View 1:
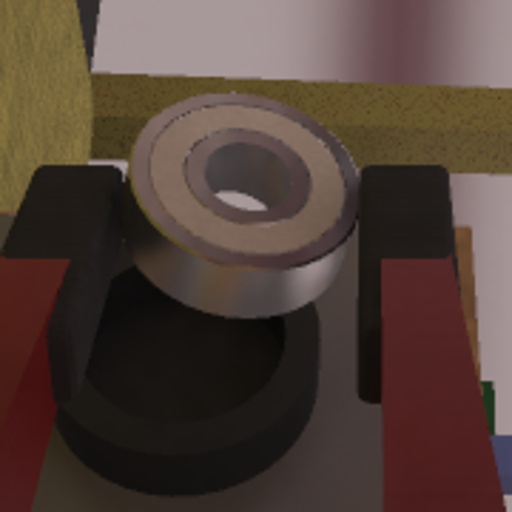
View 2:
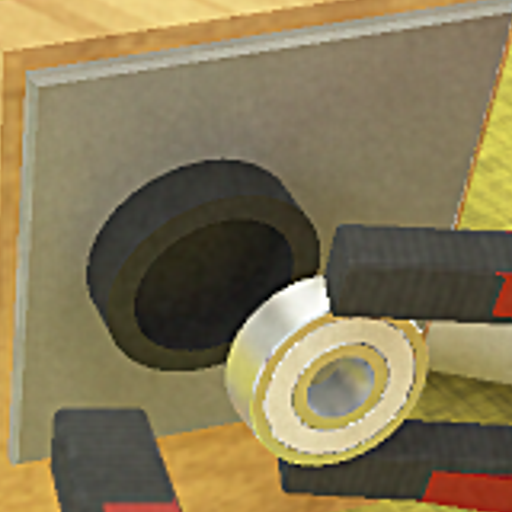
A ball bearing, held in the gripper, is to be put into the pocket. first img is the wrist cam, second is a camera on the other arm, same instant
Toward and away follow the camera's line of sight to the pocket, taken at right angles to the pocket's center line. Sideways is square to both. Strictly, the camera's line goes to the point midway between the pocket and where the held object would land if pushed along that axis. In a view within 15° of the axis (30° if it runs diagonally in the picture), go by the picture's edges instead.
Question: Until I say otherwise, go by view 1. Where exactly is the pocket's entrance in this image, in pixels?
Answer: [182, 334]

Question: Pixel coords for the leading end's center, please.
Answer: [234, 224]

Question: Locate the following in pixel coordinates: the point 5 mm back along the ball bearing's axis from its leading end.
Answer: [242, 193]

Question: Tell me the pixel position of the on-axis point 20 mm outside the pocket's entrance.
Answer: [175, 224]

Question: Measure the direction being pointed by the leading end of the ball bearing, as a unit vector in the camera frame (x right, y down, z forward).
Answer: [-0.25, 0.69, 0.68]

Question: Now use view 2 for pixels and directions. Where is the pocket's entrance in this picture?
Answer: [214, 287]

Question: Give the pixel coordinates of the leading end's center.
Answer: [312, 357]

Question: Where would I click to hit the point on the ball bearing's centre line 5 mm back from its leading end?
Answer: [330, 376]

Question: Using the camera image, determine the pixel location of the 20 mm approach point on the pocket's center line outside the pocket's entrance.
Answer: [271, 378]

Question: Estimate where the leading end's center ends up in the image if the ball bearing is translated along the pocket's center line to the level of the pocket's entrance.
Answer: [239, 248]

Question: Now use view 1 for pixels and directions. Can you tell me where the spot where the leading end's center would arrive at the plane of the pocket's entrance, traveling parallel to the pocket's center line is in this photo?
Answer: [236, 357]

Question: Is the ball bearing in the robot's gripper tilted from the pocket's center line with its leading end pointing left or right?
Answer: Left

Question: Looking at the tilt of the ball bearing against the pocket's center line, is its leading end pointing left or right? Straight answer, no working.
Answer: Left

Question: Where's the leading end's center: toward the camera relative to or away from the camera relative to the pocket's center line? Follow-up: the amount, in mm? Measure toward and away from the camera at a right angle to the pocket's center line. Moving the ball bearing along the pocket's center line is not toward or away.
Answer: Toward, 3.7 mm

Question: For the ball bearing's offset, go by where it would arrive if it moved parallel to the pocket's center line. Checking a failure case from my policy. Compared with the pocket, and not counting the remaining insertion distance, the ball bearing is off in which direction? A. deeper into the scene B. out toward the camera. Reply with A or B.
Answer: B

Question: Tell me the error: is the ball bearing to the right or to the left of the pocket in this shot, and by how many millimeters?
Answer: To the right, 6.2 millimeters

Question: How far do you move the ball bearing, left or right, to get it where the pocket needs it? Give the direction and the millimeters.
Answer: 6.2 mm left

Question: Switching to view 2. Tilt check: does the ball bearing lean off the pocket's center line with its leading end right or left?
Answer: Left

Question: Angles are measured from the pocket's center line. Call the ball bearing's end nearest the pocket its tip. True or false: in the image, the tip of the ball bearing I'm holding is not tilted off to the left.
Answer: False
